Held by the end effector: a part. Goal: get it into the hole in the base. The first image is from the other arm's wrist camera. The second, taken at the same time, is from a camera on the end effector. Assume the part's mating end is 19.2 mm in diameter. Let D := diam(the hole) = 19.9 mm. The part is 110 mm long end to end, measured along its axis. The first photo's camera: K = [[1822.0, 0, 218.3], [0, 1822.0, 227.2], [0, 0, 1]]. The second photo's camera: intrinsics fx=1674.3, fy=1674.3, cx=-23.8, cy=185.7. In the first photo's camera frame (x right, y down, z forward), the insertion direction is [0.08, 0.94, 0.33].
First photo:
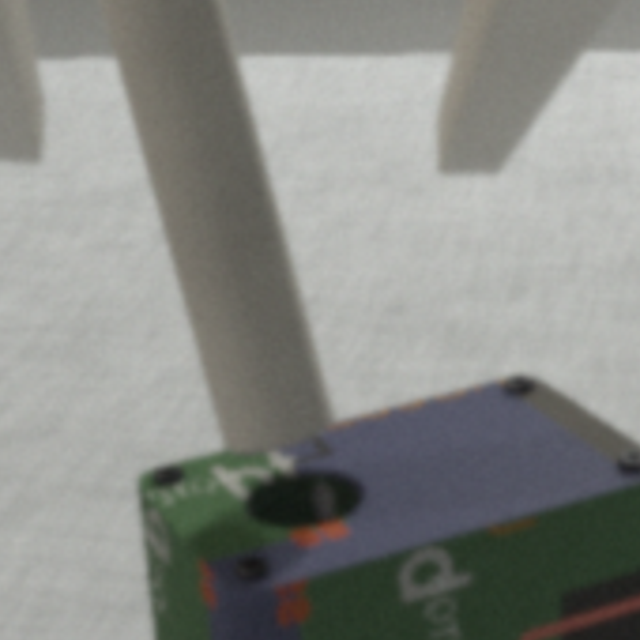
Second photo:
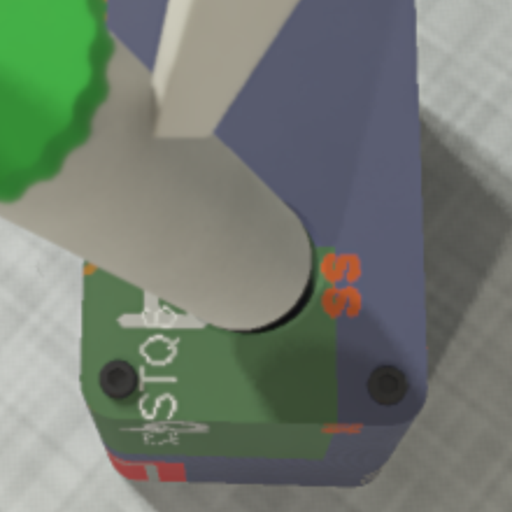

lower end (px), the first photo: [280, 434]
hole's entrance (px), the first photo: [301, 497]
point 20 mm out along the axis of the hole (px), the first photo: [293, 388]
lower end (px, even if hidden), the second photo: [241, 260]
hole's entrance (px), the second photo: [248, 264]
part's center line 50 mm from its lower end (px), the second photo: [147, 192]
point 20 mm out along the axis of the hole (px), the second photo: [251, 226]
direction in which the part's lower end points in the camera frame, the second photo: [0.35, 0.19, 0.92]
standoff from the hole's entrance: 12 mm
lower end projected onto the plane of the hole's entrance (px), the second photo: [240, 281]
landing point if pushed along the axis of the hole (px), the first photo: [285, 497]
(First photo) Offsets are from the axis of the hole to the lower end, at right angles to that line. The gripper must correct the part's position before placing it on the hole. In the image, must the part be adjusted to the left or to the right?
To the right
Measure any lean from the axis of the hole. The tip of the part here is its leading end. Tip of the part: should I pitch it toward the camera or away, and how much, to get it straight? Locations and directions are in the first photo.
Away, 9°
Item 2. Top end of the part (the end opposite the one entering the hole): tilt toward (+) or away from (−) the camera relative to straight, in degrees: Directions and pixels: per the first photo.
-9°
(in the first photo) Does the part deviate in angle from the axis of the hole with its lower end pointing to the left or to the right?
right
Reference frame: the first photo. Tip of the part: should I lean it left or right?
Left.
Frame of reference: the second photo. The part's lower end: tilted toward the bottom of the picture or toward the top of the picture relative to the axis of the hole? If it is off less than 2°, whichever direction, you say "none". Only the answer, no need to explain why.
up
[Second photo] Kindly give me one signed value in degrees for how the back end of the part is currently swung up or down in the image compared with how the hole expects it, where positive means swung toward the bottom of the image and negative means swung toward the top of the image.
+6°
